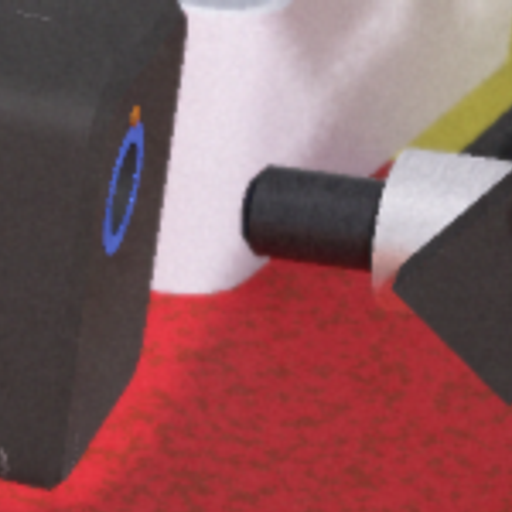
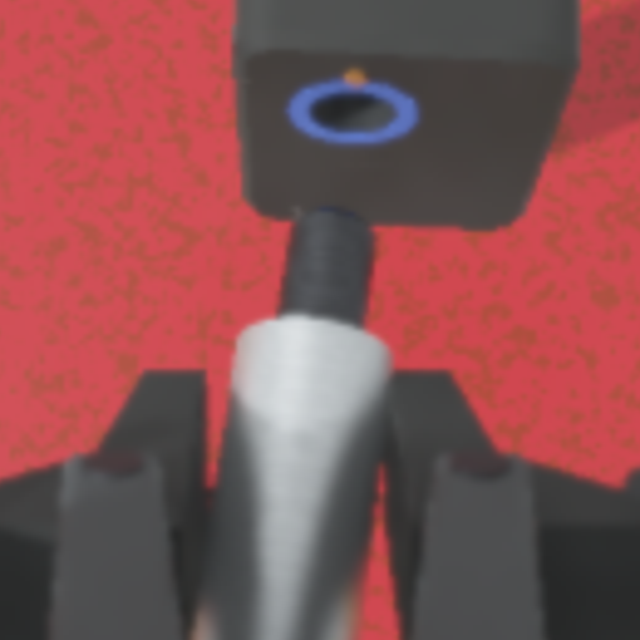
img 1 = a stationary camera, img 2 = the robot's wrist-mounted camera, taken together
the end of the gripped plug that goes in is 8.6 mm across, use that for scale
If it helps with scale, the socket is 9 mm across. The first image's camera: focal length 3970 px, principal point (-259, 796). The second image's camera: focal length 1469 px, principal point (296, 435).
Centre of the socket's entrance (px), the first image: (123, 188)
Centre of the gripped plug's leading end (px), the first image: (250, 208)
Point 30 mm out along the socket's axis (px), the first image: (436, 254)
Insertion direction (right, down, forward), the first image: [-0.94, -0.24, 0.25]
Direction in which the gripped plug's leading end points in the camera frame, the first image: [-0.91, -0.19, 0.37]
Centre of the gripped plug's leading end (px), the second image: (335, 223)
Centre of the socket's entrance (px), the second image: (352, 113)
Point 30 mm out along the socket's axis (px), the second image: (339, 402)
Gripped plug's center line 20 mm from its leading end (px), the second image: (307, 414)
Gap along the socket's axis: 12.4 mm
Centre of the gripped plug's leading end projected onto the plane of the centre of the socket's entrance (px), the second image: (341, 106)
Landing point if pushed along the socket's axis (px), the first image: (121, 181)
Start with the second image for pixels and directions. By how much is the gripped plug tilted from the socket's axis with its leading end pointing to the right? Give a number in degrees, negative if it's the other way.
5
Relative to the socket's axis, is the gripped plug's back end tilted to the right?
No
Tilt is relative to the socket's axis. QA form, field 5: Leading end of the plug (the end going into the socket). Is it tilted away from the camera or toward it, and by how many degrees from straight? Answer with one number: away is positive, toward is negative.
6°
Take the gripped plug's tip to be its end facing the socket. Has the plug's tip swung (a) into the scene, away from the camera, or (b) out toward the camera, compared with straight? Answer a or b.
a
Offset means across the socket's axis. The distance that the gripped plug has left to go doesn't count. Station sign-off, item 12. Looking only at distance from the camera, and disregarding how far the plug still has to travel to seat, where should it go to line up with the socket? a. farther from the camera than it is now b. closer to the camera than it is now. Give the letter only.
a
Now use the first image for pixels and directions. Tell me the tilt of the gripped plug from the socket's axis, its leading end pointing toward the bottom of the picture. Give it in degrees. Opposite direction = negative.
4
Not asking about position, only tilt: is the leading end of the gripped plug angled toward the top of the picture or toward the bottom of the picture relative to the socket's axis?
Down
